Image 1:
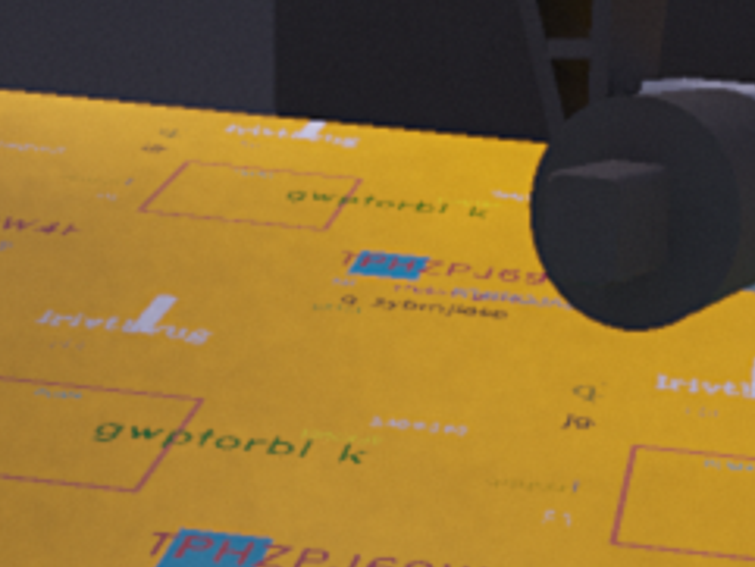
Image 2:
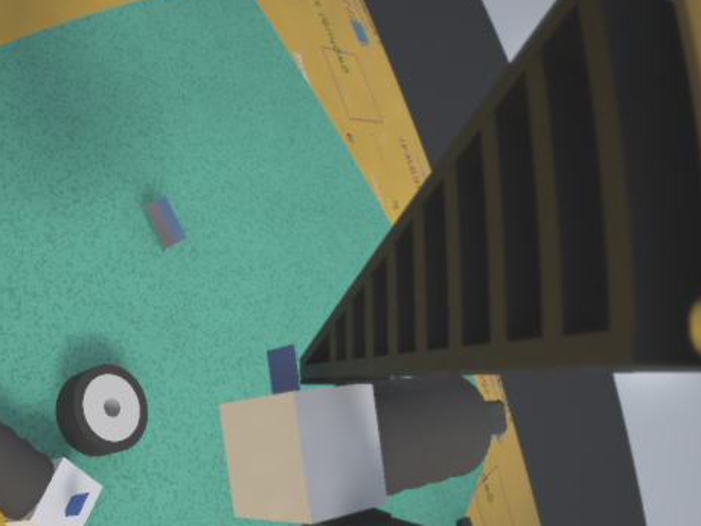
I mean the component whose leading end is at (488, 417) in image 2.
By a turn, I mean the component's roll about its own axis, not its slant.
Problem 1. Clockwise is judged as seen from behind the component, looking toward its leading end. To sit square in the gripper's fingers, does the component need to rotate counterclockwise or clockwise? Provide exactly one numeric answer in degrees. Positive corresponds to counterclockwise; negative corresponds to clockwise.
-5.9

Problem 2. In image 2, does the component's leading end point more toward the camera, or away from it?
away
